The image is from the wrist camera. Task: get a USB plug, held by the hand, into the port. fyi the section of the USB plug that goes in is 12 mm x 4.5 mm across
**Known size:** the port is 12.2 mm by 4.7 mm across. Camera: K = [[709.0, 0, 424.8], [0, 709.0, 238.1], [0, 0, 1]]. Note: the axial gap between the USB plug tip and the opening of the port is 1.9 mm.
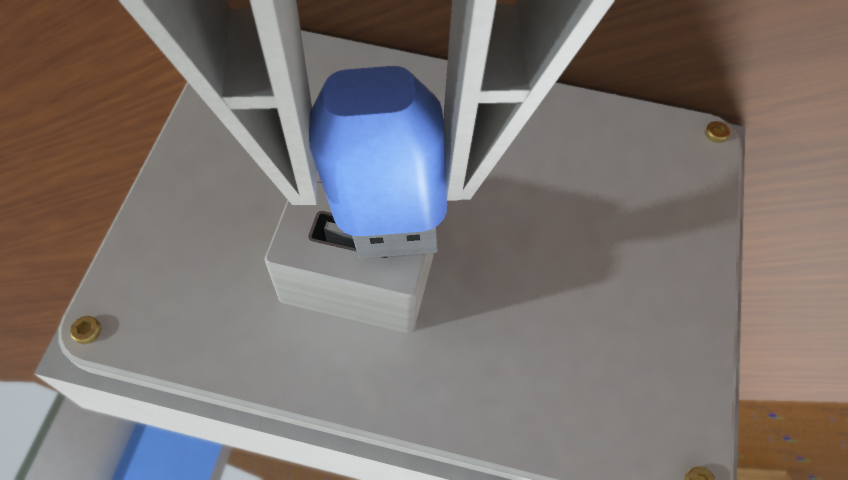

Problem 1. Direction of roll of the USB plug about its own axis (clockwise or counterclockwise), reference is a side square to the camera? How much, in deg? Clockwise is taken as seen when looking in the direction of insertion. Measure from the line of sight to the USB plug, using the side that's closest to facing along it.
clockwise, 7°
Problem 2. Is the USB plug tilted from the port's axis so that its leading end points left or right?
right
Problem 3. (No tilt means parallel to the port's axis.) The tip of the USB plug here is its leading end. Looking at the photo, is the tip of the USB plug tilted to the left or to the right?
To the right.
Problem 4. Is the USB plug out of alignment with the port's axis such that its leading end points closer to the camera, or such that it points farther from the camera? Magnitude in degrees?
farther, 1°
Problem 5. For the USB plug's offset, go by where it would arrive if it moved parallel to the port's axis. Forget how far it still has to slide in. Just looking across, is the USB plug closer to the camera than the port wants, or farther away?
closer
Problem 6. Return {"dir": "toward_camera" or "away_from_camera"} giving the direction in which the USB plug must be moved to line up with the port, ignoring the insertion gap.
{"dir": "away_from_camera"}
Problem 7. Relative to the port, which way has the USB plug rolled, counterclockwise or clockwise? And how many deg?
counterclockwise, 17°
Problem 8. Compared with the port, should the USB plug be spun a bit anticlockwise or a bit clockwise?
clockwise
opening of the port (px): [352, 234]
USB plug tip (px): [397, 242]
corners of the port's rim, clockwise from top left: [319, 213], [394, 229], [386, 255], [310, 238]
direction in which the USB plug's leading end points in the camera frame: [0.05, 0.45, 0.89]
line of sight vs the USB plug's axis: 27°
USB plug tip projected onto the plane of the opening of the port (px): [397, 248]
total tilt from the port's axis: 5°
